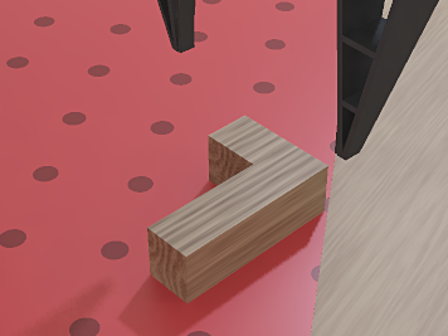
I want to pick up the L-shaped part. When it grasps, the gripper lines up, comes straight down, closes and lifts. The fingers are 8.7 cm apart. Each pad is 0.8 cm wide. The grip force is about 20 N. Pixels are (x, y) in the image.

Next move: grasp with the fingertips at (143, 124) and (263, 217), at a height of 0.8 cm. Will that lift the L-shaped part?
No.
